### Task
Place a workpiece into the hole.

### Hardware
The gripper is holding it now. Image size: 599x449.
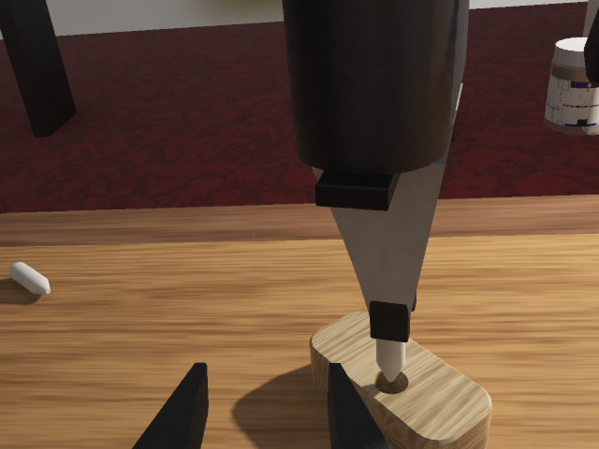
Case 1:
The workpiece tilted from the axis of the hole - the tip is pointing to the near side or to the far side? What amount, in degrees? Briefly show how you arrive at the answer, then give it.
If it were straight, the workpiece would be seen about 45° from end-on
It's seen about 45° from end-on
Its upper end leans 45 - 45 = 0°
Final answer: 0 deg
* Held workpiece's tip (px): (390, 379)
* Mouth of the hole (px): (390, 381)
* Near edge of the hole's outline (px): (390, 394)
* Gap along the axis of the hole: 1.0 mm
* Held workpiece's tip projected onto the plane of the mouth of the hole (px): (390, 381)
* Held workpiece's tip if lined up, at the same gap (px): (390, 379)
